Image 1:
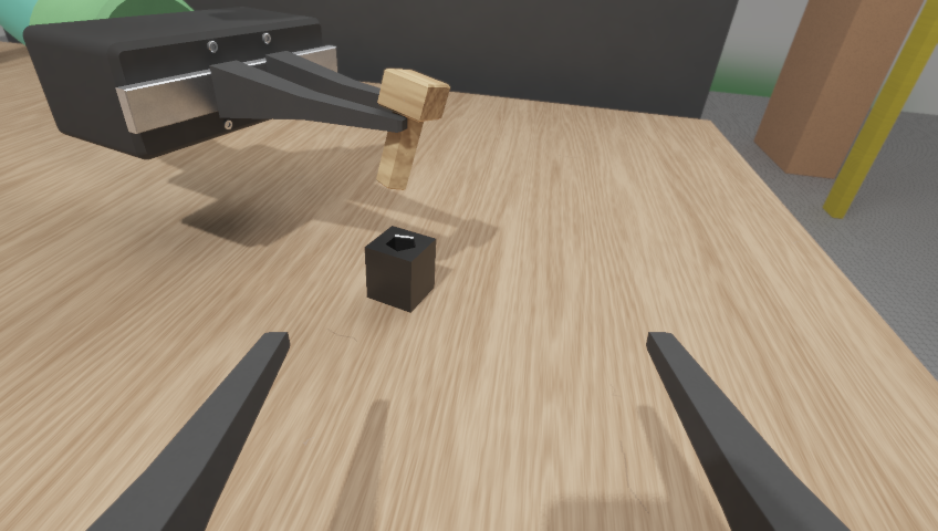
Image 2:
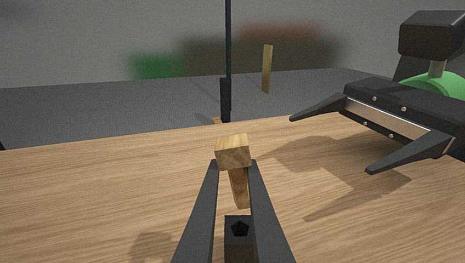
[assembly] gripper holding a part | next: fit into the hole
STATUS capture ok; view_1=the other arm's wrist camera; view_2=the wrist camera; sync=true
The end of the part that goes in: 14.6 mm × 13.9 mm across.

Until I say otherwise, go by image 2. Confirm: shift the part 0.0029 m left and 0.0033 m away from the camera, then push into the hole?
Not yet. Swing the part's top 12 deg right and 9 deg toward the camera, pivoting on its tip. Then make that move, and slide it straight in.
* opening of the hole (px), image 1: [401, 242]
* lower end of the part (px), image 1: [391, 184]
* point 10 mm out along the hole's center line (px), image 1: [401, 225]
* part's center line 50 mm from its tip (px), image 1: [418, 78]
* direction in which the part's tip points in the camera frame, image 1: [-0.30, 0.85, 0.43]
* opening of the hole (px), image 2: [240, 228]
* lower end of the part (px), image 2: [244, 203]
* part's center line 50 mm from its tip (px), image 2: [231, 141]
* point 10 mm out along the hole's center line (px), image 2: [240, 220]
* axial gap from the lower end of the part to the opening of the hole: 0.0323 m
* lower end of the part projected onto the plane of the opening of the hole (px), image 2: [243, 232]
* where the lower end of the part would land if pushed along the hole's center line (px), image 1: [392, 243]
